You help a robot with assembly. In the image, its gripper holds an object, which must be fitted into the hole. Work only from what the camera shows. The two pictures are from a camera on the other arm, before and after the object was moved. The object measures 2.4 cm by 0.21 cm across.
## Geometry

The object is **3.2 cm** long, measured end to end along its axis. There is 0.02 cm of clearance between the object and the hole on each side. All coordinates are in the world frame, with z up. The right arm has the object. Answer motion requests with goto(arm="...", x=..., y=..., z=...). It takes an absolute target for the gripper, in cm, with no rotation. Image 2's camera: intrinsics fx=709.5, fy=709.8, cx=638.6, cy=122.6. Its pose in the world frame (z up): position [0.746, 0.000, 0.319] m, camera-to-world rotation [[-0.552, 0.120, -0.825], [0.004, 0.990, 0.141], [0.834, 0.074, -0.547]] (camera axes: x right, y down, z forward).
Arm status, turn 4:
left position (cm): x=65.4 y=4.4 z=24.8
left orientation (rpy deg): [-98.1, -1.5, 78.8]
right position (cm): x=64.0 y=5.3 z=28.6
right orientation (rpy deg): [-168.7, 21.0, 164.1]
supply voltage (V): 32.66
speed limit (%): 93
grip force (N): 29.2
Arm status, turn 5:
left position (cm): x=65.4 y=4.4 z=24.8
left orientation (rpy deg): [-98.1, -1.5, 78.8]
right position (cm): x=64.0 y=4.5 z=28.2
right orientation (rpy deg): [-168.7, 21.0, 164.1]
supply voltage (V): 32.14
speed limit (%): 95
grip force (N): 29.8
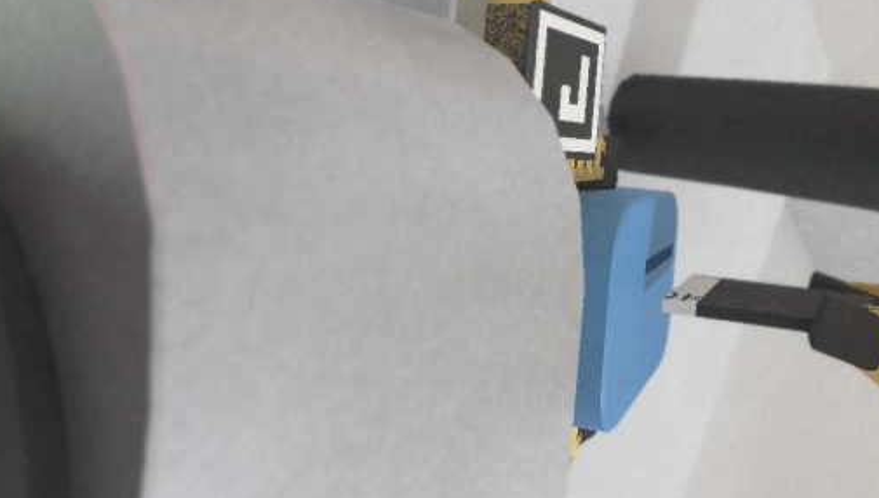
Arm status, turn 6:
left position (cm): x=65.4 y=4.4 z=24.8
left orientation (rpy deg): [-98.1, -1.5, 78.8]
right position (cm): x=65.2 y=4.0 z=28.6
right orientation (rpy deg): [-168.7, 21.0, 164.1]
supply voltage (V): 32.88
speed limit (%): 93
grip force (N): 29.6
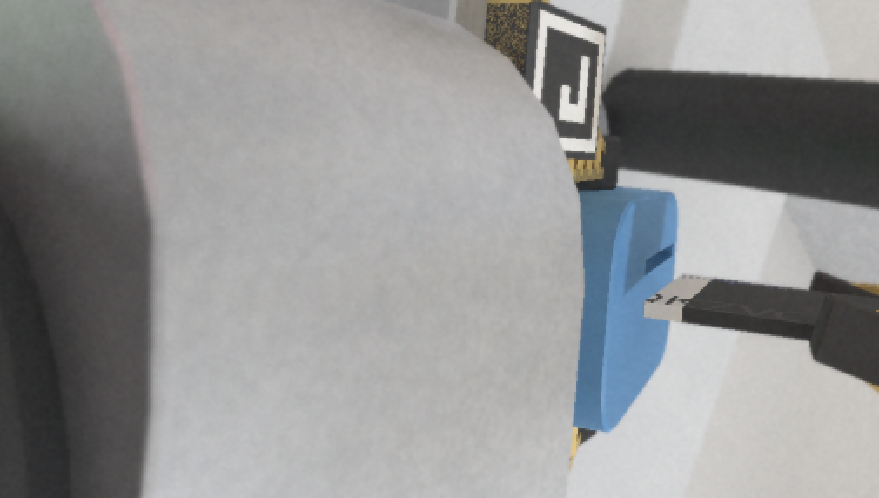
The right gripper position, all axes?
x=65.2 y=4.0 z=28.6
